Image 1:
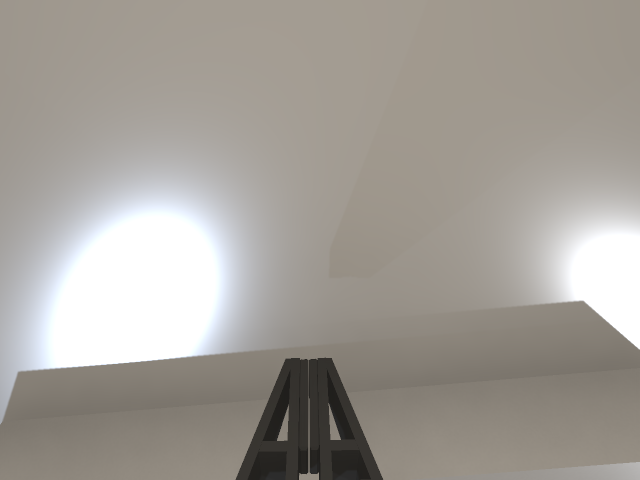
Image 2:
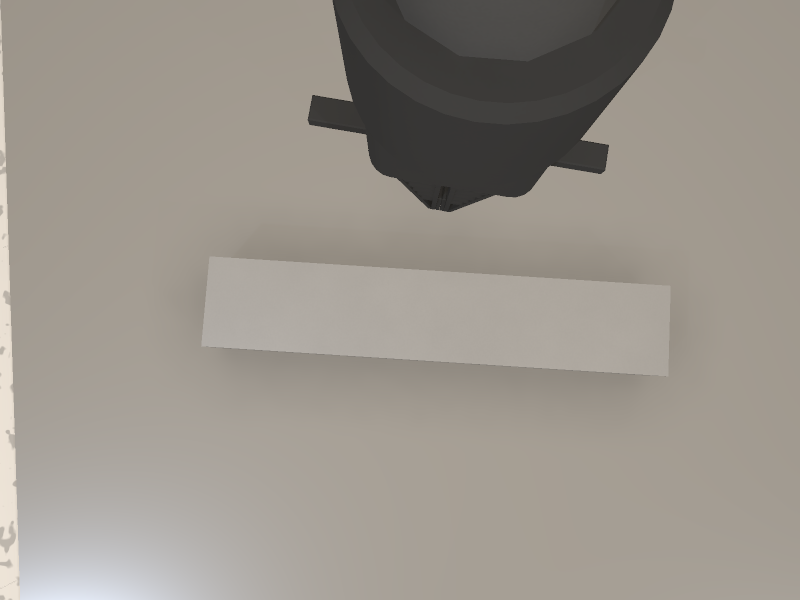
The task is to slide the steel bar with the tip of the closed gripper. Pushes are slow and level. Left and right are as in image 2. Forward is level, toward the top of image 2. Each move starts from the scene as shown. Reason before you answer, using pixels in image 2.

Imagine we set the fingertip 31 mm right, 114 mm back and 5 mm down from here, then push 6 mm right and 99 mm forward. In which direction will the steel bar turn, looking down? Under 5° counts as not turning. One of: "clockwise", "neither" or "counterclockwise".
Center of mass: [435, 318]
Path: [505, 437] to [515, 234]
Looking along the push, its line passes 37 mm right of the center of mass.
Pushing on the right turns it counterclockwise.
Answer: counterclockwise

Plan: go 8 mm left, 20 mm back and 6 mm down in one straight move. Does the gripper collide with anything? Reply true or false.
Path of the gripper's tip: [440, 201] to [424, 243]
Height above the table: 20 mm to 14 mm
Nothing is in the way.
Answer: false

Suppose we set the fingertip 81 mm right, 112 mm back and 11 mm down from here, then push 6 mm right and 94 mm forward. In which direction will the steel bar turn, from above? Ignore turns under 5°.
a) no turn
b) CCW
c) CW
Center of mass: [435, 318]
Path: [606, 432] to [613, 242]
Looking along the push, its line passes 87 mm right of the center of mass.
Pushing on the right turns it counterclockwise.
Answer: b

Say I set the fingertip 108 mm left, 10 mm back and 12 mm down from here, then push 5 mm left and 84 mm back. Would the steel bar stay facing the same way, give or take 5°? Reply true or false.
Center of mass: [435, 318]
Path: [224, 225] to [209, 393]
Looking along the push, its line passes 108 mm right of the center of mass.
Pushing on the right turns it counterclockwise.
Answer: false

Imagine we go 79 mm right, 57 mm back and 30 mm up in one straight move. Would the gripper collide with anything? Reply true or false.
Path of the gripper's tip: [440, 201] to [627, 313]
Height above the table: 20 mm to 50 mm
Nothing is in the way.
Answer: false

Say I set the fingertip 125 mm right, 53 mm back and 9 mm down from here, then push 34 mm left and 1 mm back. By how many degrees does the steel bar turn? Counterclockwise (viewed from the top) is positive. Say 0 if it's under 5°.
Center of mass: [435, 318]
Path: [693, 310] to [625, 312]
The line of the push goes through the center of mass.
That leaves almost no lever to turn it.
Answer: 0

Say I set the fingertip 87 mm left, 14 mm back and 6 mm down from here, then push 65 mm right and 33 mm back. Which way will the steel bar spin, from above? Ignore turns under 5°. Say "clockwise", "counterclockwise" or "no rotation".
Center of mass: [435, 318]
Path: [264, 231] to [396, 298]
The line of the push goes through the center of mass.
The fingertip meets that side 67° from head-on, so it slides along it, and the force ends up right of the center of mass.
That turns it counterclockwise.
Answer: counterclockwise
